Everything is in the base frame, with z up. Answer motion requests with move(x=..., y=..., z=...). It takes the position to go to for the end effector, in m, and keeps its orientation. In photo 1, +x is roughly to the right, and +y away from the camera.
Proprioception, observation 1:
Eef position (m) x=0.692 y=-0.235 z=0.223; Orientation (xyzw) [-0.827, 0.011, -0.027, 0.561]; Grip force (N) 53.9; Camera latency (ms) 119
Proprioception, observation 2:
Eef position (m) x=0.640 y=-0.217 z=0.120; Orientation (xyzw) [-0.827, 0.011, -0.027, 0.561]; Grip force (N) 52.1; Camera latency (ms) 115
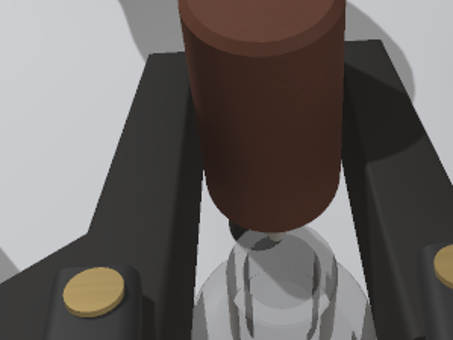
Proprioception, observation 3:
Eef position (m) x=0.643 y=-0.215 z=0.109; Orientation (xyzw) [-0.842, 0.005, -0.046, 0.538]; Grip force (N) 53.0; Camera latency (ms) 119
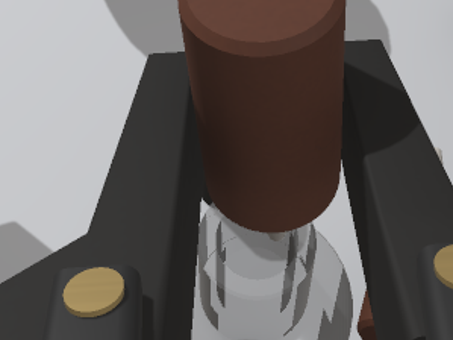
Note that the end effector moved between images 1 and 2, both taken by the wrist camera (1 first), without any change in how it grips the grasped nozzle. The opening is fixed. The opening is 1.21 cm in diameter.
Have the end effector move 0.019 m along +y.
move(x=0.643, y=-0.196, z=0.109)
